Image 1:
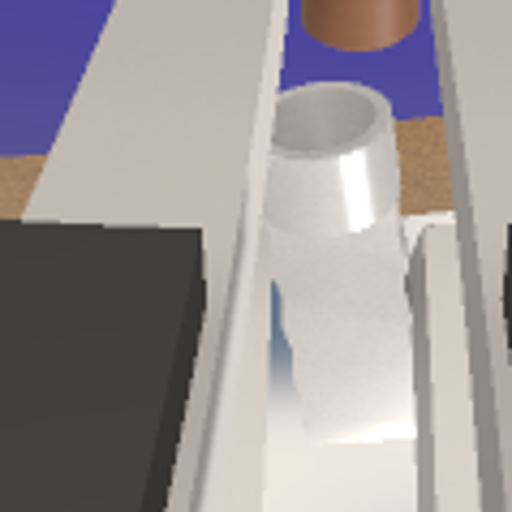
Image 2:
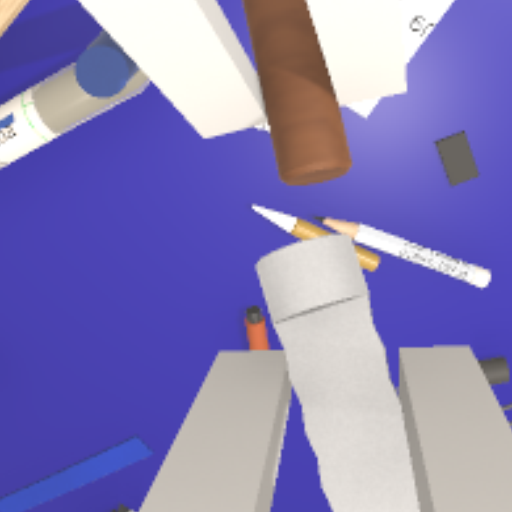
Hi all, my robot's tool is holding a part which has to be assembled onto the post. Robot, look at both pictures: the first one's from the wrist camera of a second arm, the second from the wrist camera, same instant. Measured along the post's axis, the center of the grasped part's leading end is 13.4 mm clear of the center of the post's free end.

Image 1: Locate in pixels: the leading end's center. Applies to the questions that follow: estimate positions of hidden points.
(318, 118)
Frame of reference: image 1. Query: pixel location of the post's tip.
(360, 24)
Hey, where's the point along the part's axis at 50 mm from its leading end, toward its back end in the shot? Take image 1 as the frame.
(360, 394)
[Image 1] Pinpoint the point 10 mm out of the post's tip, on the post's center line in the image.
(360, 91)
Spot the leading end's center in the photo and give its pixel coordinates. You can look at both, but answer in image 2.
(302, 250)
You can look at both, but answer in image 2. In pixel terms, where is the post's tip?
(317, 177)
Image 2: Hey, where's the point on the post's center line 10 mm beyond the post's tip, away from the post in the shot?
(327, 228)
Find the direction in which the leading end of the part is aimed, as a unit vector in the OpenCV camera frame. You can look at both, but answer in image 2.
[-0.28, -0.95, 0.16]
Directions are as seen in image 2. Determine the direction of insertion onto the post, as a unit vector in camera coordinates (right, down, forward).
[-0.19, -0.98, 0.07]
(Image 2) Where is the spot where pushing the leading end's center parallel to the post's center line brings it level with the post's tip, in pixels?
(288, 182)
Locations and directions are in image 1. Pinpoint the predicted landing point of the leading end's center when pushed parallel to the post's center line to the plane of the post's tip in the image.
(315, 29)
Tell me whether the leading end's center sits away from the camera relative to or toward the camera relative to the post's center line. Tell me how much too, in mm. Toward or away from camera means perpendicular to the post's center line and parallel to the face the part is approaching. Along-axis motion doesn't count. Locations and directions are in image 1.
toward, 1.0 mm
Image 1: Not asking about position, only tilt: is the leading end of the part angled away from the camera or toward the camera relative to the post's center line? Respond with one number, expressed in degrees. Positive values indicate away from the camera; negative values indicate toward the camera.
4.2
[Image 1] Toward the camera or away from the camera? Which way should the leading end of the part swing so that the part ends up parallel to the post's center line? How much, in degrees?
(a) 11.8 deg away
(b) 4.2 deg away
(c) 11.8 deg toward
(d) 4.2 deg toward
d
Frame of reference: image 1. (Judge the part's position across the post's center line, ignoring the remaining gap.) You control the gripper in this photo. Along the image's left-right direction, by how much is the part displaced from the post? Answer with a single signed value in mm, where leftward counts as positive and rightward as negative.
+5.4 mm
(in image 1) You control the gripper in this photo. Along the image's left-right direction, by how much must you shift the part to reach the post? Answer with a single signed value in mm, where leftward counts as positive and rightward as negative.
-5.4 mm
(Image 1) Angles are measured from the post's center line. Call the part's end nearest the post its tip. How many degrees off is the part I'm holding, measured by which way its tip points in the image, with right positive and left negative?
-6.3°
